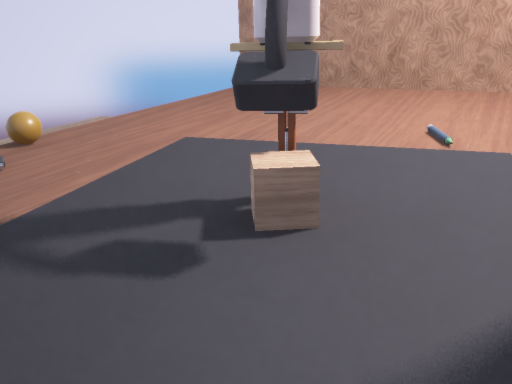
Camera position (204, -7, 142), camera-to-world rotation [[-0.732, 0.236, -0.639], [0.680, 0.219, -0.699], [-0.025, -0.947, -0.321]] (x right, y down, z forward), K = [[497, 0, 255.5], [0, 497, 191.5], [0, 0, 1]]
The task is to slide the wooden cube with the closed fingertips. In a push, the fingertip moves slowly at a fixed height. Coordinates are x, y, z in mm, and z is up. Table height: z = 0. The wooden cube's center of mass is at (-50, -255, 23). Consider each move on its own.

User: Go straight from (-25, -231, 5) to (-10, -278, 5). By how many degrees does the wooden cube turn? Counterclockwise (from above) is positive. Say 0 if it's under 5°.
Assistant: -28

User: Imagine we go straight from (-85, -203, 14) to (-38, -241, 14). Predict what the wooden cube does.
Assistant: It slides, and turns clockwise by about 40° (seen from above).

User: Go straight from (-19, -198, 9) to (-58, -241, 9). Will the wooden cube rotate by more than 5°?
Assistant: Yes

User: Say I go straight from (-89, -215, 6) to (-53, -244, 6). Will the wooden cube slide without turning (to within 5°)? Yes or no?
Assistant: No

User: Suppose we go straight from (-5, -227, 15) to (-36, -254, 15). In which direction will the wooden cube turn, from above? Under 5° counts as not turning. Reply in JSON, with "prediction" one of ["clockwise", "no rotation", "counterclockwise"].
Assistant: {"prediction": "clockwise"}

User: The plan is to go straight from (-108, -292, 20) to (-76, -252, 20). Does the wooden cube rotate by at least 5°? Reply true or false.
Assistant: true

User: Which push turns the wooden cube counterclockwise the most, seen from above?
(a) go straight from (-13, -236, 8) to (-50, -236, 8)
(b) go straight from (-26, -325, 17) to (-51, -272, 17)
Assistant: (a)
